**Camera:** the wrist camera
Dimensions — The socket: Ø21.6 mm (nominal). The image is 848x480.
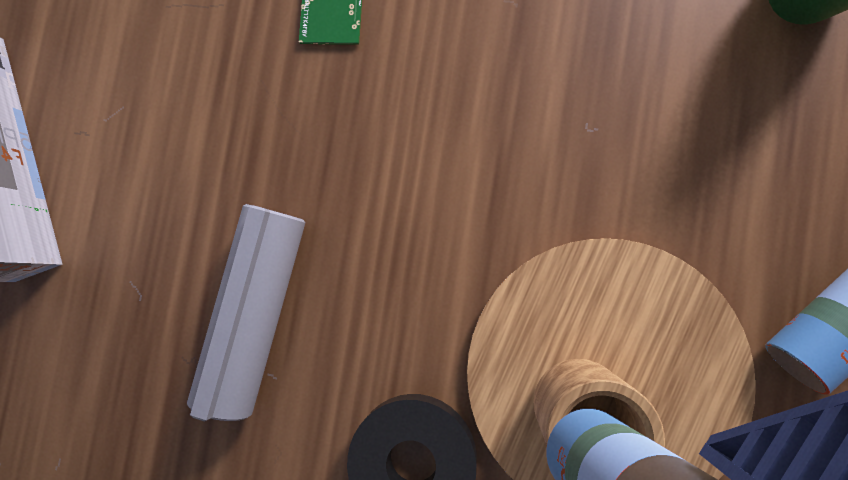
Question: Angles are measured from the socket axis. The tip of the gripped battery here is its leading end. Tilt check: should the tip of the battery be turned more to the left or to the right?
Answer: right
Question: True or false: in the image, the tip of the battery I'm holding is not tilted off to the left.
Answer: False
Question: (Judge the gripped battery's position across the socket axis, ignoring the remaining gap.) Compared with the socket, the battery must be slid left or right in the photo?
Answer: Right
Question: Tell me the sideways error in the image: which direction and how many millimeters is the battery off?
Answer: Left, 6 mm
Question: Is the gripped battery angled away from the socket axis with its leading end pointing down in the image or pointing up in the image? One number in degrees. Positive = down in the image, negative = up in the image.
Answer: 0
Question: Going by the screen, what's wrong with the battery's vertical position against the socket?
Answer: It's low
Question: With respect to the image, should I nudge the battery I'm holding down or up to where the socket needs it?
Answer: up
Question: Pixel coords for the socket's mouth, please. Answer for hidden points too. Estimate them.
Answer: (605, 438)
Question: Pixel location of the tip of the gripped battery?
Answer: (587, 452)
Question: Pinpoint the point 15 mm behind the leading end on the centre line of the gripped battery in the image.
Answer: (613, 473)
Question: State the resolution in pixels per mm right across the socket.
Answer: 3.9
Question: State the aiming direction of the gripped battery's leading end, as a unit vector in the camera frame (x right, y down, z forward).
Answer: [-0.06, 0.08, 0.99]
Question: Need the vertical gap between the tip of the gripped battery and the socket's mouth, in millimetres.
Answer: 10 mm
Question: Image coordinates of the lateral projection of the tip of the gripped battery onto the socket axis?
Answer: (614, 450)
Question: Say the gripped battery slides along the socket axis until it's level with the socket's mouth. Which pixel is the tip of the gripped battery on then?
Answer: (580, 440)
